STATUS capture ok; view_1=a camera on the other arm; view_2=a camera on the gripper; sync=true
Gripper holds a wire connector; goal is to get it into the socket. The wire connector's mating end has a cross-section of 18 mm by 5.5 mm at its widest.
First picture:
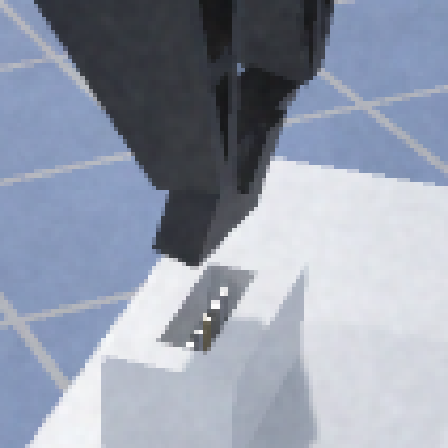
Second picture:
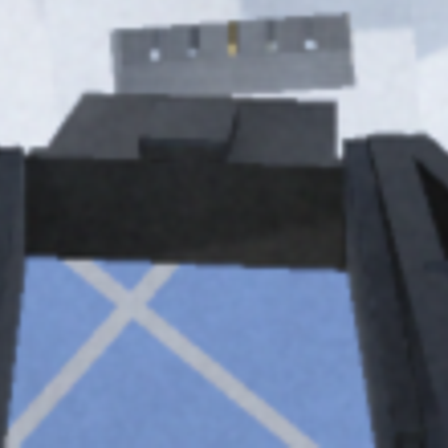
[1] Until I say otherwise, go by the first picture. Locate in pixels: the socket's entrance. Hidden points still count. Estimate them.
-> [208, 306]
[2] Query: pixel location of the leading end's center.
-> [205, 229]
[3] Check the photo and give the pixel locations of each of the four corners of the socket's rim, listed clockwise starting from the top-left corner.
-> [209, 263], [257, 272], [207, 352], [156, 342]
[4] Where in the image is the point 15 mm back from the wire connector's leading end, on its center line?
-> [240, 114]
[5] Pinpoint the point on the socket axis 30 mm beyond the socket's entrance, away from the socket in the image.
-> [217, 68]
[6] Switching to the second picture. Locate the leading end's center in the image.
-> [209, 135]
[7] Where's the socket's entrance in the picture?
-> [232, 58]
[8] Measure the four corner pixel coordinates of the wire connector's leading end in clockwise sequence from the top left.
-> [83, 90], [337, 98], [338, 181], [83, 171]
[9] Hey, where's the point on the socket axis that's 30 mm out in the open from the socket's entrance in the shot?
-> [227, 295]
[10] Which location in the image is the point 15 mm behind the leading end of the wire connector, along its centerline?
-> [185, 205]
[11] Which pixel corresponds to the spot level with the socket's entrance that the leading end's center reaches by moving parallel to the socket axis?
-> [212, 75]
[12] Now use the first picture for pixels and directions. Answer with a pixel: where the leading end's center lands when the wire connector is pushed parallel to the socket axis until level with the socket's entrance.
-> [202, 297]
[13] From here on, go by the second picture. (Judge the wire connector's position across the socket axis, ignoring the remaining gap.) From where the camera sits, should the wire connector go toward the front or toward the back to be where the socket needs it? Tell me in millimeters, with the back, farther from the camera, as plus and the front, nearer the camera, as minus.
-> -1.4 mm
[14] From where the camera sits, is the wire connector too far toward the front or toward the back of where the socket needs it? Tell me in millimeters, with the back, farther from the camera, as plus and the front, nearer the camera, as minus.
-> +1.4 mm
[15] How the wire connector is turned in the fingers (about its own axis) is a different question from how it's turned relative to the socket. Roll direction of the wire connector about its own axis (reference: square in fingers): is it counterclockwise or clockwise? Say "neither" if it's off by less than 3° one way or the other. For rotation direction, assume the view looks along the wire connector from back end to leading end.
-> neither
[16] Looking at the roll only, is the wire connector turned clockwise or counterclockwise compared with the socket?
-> Clockwise
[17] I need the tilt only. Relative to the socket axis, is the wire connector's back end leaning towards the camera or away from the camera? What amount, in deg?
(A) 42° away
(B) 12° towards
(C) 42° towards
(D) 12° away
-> B
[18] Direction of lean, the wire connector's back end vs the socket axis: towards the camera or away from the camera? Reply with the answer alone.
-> Towards
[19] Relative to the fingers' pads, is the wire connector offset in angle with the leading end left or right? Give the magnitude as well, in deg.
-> Right, 7°
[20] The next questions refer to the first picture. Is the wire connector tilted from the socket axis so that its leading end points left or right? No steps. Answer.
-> Left
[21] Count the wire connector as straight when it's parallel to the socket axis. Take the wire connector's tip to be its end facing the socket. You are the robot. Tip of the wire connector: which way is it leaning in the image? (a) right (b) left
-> b
